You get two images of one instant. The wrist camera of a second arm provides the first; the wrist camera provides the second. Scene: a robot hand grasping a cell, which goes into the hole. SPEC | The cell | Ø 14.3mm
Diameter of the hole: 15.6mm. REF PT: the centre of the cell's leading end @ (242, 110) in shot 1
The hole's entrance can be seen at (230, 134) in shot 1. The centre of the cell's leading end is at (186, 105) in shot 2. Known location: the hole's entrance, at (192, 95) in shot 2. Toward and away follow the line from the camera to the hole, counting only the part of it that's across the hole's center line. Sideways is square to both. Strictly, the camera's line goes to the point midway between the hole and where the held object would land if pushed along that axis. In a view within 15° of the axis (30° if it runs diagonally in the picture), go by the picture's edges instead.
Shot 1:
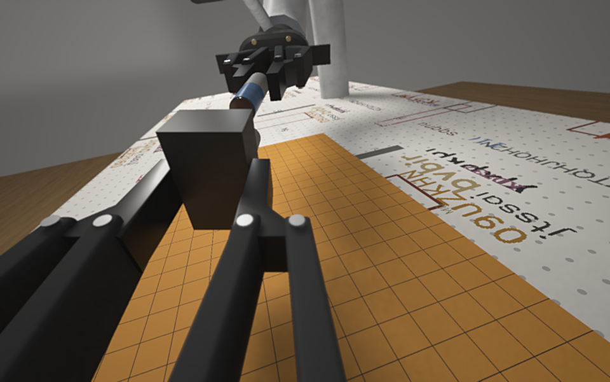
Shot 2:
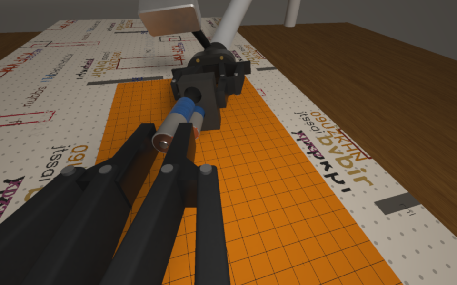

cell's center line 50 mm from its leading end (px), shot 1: (259, 83)
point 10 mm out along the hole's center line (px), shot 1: (235, 125)
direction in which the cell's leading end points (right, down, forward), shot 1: [-0.04, 0.62, -0.79]
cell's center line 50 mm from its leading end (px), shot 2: (164, 143)
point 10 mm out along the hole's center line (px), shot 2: (190, 99)
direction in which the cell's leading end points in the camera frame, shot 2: [0.06, -0.58, 0.81]
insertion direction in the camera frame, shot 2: [0.01, -0.58, 0.81]
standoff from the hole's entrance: 25.6 mm
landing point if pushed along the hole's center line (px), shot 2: (191, 93)
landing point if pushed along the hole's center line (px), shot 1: (231, 130)
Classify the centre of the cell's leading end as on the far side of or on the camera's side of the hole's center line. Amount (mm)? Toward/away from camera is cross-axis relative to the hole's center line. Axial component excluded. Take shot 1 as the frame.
camera's side, 1.8 mm
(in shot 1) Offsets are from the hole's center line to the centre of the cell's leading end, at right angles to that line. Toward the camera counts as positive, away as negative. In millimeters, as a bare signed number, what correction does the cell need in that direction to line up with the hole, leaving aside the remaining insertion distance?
-1.8
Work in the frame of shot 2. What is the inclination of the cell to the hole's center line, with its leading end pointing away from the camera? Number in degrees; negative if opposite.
-1
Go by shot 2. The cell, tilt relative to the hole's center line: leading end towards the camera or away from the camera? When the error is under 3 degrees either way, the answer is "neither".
neither
